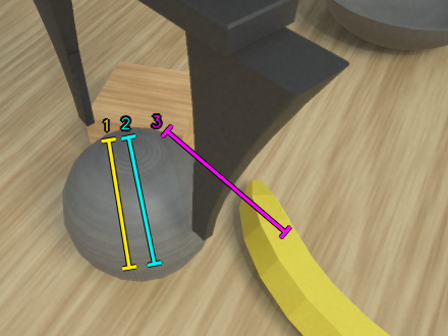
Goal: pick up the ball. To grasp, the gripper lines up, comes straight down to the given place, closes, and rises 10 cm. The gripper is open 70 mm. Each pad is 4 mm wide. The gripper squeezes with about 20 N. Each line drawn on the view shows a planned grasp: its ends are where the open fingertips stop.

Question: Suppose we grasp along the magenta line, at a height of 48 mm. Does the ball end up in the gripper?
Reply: No.
